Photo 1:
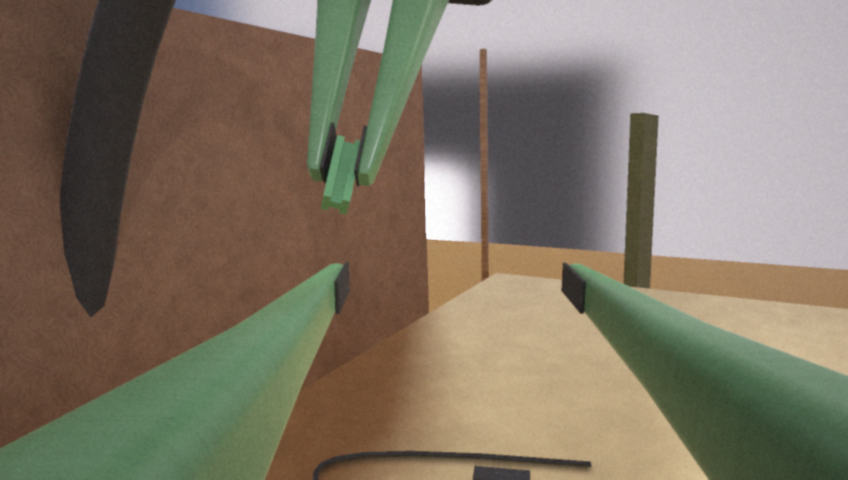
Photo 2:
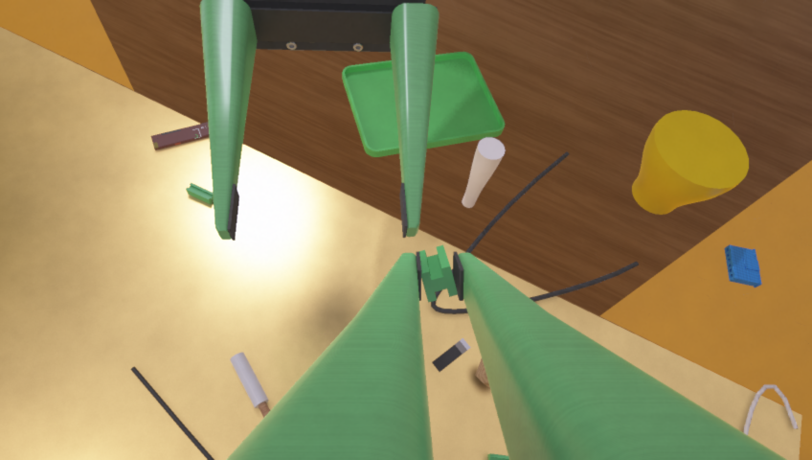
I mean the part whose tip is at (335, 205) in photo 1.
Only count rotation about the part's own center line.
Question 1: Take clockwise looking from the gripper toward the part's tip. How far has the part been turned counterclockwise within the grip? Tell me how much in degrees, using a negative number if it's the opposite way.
+15.2
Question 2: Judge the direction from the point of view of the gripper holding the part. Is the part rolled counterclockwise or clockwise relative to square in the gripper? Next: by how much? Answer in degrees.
counterclockwise, 15.2°
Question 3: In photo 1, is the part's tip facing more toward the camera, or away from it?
toward
